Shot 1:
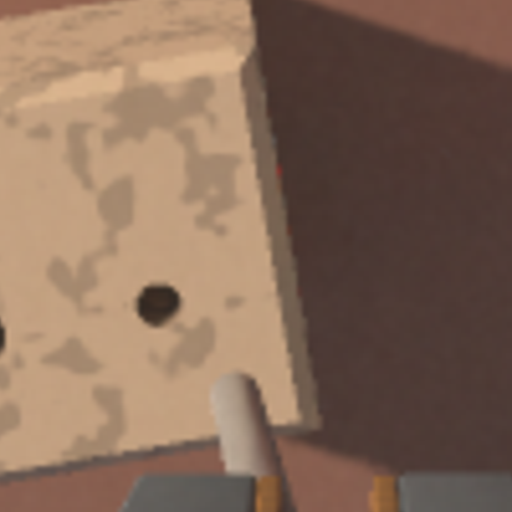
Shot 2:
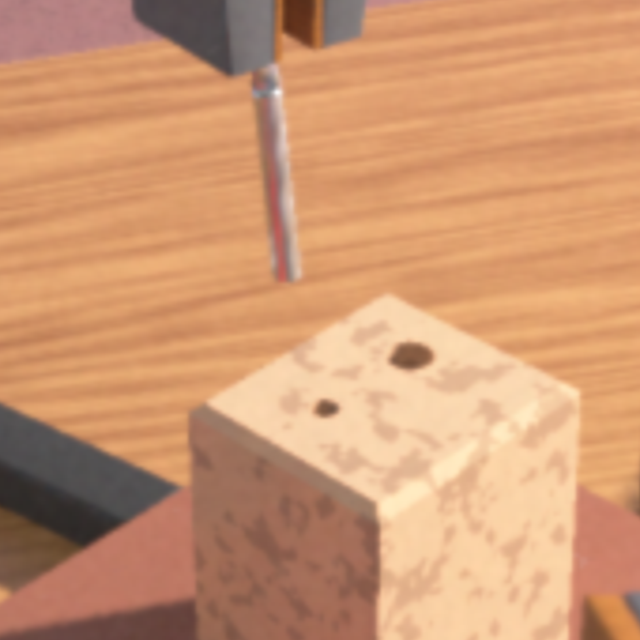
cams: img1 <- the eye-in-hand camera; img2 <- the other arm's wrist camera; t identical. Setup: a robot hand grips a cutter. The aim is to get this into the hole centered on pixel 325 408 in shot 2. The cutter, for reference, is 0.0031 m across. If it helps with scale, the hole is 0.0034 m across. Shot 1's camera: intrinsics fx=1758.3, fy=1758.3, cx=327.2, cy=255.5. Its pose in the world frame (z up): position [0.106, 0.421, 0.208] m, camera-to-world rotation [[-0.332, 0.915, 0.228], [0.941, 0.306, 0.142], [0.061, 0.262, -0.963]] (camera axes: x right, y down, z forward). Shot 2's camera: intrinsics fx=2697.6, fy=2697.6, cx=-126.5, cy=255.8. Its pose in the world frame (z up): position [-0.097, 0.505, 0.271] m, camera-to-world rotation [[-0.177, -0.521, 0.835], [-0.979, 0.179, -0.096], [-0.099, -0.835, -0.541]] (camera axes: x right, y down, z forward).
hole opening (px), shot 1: (159, 305)
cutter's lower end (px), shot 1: (235, 393)
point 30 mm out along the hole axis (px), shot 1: (142, 459)
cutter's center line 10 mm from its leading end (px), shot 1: (251, 455)
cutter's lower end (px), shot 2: (286, 277)
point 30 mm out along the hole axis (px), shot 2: (322, 185)
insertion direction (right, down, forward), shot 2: [0.10, 0.83, 0.54]
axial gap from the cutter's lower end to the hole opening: 20 mm
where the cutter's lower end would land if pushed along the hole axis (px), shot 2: (289, 427)
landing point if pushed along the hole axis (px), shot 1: (232, 298)
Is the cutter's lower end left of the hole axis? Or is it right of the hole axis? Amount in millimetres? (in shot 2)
left, 4 mm
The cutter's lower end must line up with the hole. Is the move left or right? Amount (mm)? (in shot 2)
right, 4 mm
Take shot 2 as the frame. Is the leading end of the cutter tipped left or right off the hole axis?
right
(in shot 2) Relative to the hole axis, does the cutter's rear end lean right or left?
left
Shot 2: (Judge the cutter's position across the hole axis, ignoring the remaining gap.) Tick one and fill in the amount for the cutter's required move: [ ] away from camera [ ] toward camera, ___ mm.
Away from camera, 4 mm
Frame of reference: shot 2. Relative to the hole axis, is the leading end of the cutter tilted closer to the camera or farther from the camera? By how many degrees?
farther, 2°
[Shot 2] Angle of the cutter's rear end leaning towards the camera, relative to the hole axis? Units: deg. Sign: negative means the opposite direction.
2
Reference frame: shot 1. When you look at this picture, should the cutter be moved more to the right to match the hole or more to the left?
left
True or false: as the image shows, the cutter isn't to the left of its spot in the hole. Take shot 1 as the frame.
True
